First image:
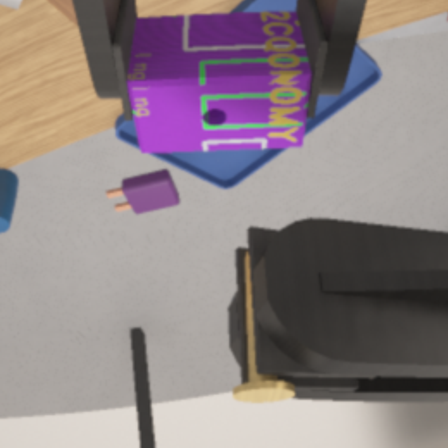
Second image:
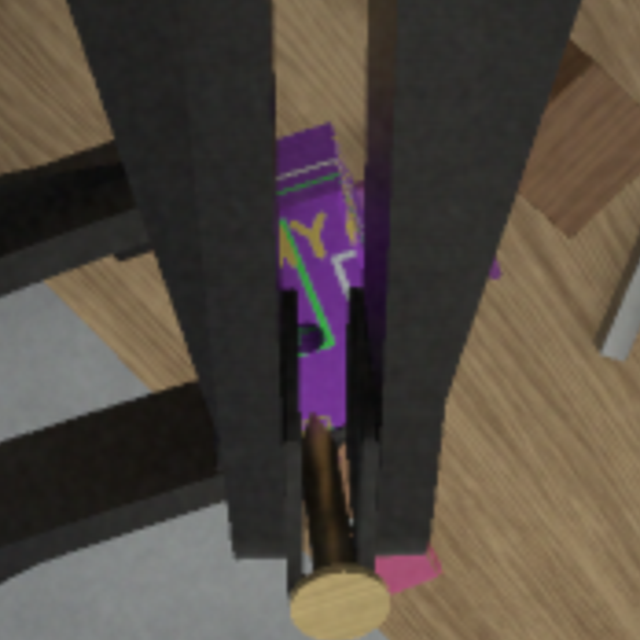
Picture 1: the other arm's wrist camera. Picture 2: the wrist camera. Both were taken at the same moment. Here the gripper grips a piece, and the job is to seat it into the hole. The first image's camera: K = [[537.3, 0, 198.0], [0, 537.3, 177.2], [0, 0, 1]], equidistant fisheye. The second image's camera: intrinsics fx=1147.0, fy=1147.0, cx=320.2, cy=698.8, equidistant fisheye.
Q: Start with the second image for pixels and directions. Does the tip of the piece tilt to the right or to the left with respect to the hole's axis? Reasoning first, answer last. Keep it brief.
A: Tip at (312, 413)
20 mm back along its center line: (332, 552)
If it were straight, that would be at (322, 552)
The difference has a component of 9.8 px to the right
At about 11.42 px/mm, that's 9.8 / 11.42 = 0.9 mm
Its back end leans asin(0.9 / 20) = 3° that way, so its tip points to the left
Answer: left
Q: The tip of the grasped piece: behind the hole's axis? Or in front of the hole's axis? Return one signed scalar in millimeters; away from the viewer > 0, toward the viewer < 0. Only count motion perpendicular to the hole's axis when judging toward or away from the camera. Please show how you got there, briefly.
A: The second image: tip at (312, 413), hole at (306, 338)
The first image: tip at (256, 227), hole at (214, 117)
Let g be the gap along the axis, d the offset away from the second image's camera, and s the offset to the right in the second image
s ≈ 0.1 mm
In the second image it looks 7.7 mm out along the axis: 0.56 g + 0.83 d = 7.7
In the first image it looks 17.3 mm out along the axis: 0.7 g - 0.18 d + 0.69 s = 17.3
Solving: g = 23.0 mm, d = -6.2 mm
Answer: -6.2
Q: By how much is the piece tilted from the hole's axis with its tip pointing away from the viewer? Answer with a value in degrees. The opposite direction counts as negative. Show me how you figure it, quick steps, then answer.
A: If it were straight, the piece would be seen about 38° from end-on
It's seen about 38° from end-on
Its back end leans 38 - 38 = 0°
Answer: 0
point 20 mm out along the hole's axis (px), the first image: (217, 207)
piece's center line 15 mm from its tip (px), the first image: (260, 316)
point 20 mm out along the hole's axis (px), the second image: (314, 442)
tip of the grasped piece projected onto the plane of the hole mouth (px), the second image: (304, 294)
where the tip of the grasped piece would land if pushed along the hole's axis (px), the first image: (247, 122)
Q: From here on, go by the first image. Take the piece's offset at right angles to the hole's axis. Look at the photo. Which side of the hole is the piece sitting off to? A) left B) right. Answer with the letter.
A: B
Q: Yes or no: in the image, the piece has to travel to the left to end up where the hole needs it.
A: Yes
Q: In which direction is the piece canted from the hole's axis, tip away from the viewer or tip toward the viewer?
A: toward
